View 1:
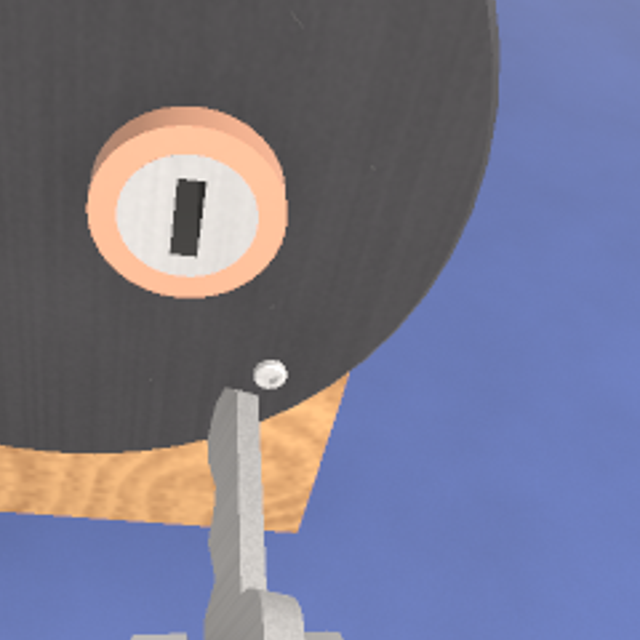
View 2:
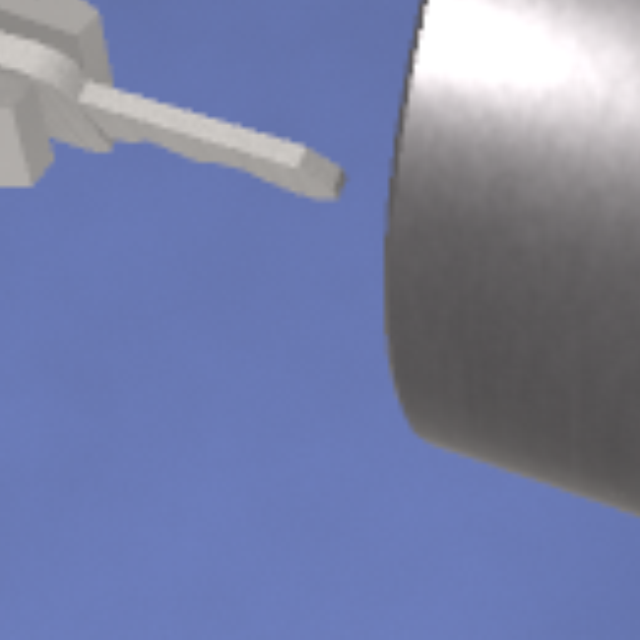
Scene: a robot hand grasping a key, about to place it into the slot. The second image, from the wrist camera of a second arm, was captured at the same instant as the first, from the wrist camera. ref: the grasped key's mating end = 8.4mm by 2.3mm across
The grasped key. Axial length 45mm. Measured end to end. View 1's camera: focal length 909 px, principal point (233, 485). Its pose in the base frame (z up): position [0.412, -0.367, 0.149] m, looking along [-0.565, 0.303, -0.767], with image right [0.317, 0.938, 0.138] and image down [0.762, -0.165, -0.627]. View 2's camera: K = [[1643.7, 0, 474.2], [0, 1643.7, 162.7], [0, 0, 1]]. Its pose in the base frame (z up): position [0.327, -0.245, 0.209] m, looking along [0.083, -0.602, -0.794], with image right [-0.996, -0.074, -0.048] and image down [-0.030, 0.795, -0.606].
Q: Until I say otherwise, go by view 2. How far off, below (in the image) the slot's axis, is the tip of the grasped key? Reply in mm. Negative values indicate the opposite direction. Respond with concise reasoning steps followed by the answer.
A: Leading end at (340, 183), slot at (487, 99)
Gap along the axis ≈ 13.4 mm
Pushed straight in, it lands at (469, 222)
Its miss has a component of 123.4 px toward the bottom of the picture
Scale that way ≈ 10.89 px/mm
Offset = 123.4 / 10.89 = 11.3 mm
Final answer: 11.3

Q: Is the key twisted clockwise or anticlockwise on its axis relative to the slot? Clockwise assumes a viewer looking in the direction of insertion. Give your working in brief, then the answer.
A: Across its leading end, its midline runs from (335, 193) to (344, 172)
Matched to the slot, that would run from (335, 192) to (345, 174)
So it's rolled about 15° clockwise
Final answer: Clockwise

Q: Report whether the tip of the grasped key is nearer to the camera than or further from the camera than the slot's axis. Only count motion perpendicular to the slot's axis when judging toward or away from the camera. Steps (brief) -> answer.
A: View 2: leading end at (340, 183), slot at (487, 99)
View 1: leading end at (230, 398), slot at (187, 219)
Let g be the gap along the axis, d the offset away from view 2's camera, and s the offset downward in view 2
s ≈ 11.3 mm
In view 2 it looks 11.4 mm out along the axis: 0.96 g - 0.27 d + 0.01 s = 11.4
In view 1 it looks 17.4 mm out along the axis: 0.57 g + 0.64 d + 0.52 s = 17.4
Solving: g = 13.5 mm, d = 6.0 mm
Final answer: Further

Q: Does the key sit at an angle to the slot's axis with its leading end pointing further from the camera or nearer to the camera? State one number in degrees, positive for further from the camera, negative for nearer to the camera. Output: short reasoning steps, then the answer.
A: Leading end at (340, 183)
30 mm back along its center line: (70, 101)
If it were straight, that would be at (70, 101)
The difference has a component of 0.0 px nearer to the camera
At about 5.0 px/mm, that's 0.0 / 5.0 = 0.0 mm
Its tail end leans asin(0.0 / 30) = 0° that way
Final answer: 0
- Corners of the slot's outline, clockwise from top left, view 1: (177, 177), (206, 181), (196, 256), (169, 254)
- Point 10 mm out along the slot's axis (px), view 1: (185, 281)
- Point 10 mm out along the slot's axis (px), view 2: (386, 70)
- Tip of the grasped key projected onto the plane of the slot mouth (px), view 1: (229, 312)
